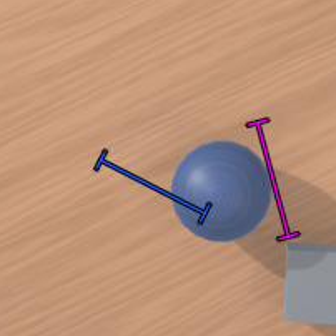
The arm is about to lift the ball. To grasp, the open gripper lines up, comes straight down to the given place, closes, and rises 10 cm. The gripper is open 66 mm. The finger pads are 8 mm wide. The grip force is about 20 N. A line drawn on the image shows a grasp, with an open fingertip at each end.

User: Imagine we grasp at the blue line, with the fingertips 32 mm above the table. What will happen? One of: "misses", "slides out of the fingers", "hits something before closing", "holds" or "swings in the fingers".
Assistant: hits something before closing
